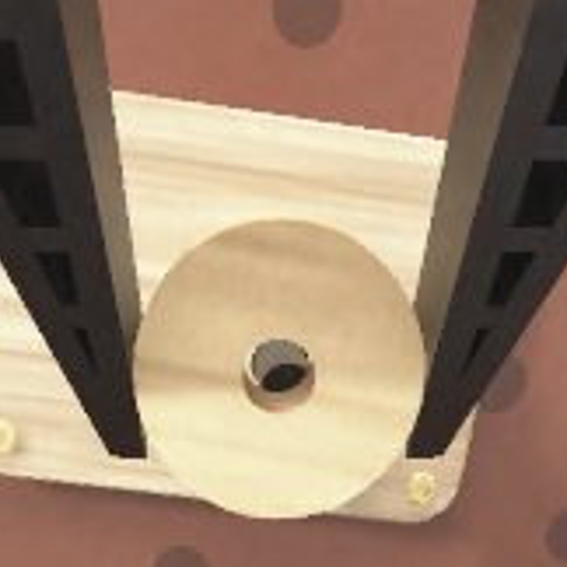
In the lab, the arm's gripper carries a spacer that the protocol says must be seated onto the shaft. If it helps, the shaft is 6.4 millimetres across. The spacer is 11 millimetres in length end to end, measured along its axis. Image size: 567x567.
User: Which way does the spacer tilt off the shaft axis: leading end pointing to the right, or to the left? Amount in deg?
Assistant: 2° right
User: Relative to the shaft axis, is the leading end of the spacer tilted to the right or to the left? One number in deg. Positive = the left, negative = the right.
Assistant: -2
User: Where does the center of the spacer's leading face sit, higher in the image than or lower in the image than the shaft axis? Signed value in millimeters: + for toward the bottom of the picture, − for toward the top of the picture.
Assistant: -4.5
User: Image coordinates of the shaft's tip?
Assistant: (288,392)
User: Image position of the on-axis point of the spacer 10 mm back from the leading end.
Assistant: (278,375)
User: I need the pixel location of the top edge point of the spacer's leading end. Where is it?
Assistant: (278,211)
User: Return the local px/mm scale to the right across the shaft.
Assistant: 9.1
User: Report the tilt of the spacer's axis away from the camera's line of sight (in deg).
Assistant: 10
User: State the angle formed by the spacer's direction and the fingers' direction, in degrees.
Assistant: 42
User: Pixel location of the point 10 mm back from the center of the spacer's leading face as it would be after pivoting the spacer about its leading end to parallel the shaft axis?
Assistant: (282,377)
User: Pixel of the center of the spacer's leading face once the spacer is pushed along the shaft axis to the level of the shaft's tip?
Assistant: (274,350)
